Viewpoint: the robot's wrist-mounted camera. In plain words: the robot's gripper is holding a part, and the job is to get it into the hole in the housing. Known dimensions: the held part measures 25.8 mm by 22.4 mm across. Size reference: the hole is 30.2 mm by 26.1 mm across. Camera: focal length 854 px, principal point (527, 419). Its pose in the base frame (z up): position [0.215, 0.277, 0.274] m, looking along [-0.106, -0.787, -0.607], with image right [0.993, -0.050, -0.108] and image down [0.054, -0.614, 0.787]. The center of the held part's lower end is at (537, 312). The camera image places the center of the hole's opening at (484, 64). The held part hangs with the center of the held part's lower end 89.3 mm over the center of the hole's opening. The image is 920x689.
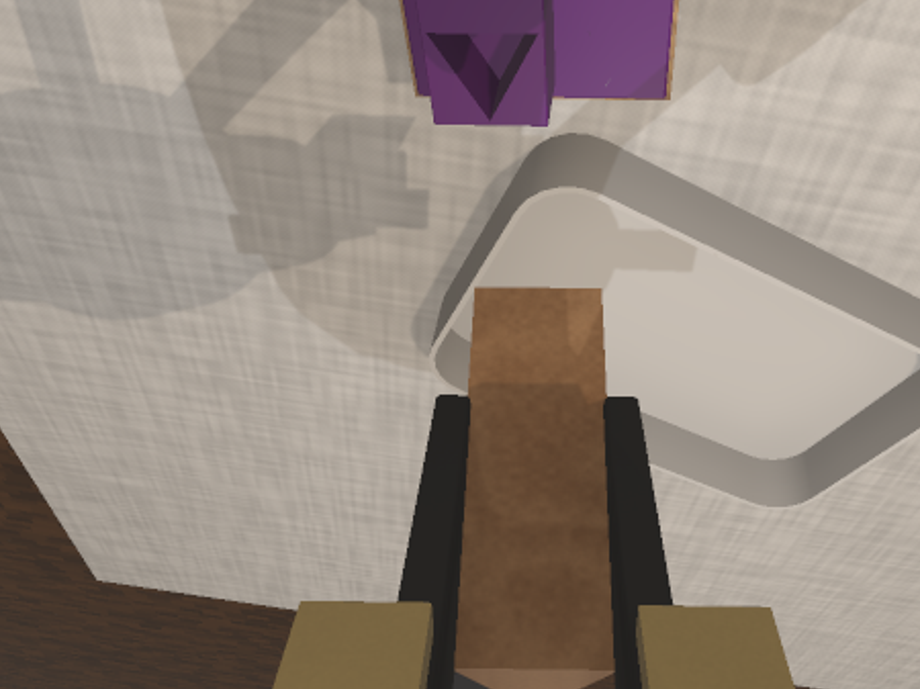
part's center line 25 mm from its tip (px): (536, 409)
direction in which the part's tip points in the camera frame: [0.01, -0.83, 0.56]
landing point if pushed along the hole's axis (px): (570, 80)
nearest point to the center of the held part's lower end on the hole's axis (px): (425, 292)

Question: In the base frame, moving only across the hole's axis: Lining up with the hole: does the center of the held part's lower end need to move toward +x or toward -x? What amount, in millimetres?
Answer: 23.5 mm -x

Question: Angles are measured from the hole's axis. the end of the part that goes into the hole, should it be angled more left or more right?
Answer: right

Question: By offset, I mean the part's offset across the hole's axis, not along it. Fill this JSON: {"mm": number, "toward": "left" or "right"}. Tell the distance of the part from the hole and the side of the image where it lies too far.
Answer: {"mm": 23.8, "toward": "right"}

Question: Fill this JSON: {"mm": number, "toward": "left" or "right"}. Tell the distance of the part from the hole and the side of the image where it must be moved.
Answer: {"mm": 23.8, "toward": "left"}

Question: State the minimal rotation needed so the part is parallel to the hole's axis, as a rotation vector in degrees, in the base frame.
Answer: [-4, -5, 0]

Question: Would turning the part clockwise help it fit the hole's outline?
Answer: No.

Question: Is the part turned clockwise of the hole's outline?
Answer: Yes.

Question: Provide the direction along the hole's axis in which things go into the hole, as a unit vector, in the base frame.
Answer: [0.00, 0.00, -1.00]

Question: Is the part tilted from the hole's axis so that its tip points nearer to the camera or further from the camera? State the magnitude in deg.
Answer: 2° nearer

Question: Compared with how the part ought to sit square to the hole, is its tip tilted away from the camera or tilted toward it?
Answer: Toward it

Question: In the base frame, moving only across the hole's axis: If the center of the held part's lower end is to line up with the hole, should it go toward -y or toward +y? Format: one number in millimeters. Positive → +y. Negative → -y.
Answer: 4.3
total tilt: 6°
